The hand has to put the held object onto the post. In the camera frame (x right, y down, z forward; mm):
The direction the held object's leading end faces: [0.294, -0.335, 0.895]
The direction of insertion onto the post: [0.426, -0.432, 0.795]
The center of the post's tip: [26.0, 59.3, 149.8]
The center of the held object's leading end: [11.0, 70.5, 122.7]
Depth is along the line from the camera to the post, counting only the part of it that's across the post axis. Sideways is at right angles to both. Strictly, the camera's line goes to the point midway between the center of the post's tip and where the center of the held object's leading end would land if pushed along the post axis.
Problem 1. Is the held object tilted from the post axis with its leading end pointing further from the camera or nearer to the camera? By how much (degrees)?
9° further

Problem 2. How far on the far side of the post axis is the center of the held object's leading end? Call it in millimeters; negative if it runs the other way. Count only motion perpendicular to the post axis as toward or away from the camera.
-2.9

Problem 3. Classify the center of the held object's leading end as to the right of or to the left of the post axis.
Left

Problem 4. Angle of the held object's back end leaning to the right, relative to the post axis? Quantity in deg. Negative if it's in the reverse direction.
6
